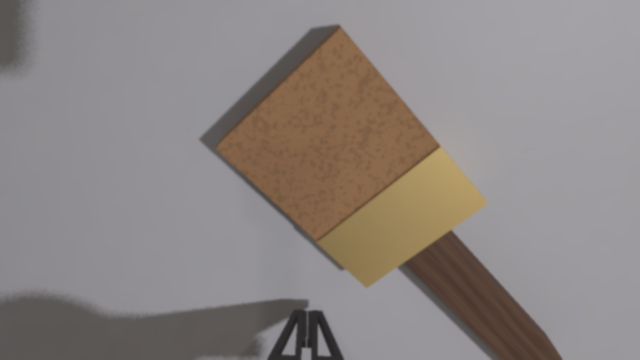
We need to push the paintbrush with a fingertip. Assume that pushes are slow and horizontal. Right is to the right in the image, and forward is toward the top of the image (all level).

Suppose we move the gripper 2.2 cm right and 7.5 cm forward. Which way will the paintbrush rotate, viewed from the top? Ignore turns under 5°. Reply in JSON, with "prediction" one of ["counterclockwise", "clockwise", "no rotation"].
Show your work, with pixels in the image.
The push goes from (307, 314) to (376, 125).
In the image, it goes mostly up.
The center of mass is at (405, 222).
The push's line passes left of the center of mass.
Pushing up, left of the center of mass, turns it clockwise.
Answer: {"prediction": "clockwise"}
